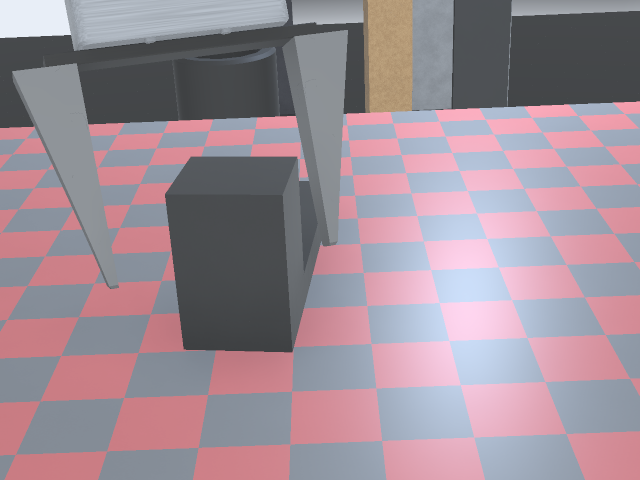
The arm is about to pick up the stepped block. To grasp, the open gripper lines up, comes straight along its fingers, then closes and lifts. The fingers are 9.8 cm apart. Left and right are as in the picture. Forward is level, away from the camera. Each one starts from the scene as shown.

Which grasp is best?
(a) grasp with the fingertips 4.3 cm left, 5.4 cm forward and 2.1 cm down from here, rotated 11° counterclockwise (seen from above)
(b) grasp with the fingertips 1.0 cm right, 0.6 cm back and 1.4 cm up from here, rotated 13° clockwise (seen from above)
(b)

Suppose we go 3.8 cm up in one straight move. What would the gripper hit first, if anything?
Nothing
